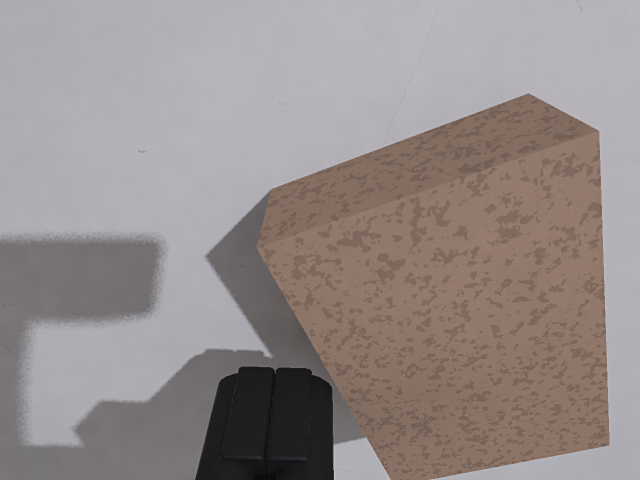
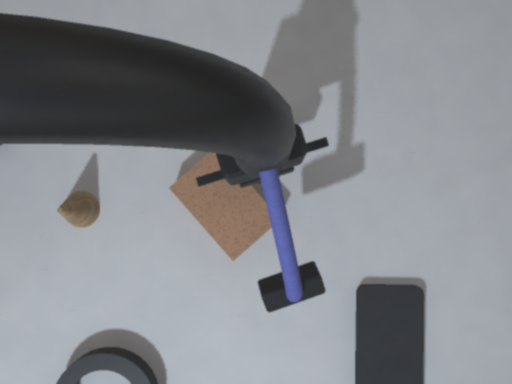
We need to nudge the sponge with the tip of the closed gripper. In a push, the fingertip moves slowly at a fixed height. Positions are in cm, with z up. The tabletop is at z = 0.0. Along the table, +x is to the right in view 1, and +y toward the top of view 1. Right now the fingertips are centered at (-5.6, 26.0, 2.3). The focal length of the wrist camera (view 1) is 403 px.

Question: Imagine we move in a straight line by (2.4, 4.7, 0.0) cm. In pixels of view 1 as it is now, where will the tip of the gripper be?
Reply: (368, 265)

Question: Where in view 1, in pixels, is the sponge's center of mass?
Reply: (449, 324)

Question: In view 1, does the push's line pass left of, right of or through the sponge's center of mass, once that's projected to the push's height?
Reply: Left of it

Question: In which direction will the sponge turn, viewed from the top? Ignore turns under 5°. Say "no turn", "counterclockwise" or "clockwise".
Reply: clockwise

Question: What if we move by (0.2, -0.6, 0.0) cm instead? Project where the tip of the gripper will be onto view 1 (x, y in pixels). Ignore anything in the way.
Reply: (284, 406)

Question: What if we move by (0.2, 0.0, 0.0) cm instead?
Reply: (283, 393)

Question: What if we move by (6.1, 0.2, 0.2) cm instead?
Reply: (488, 396)

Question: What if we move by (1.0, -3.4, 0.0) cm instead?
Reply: (311, 457)

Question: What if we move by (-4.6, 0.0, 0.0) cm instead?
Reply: (121, 392)
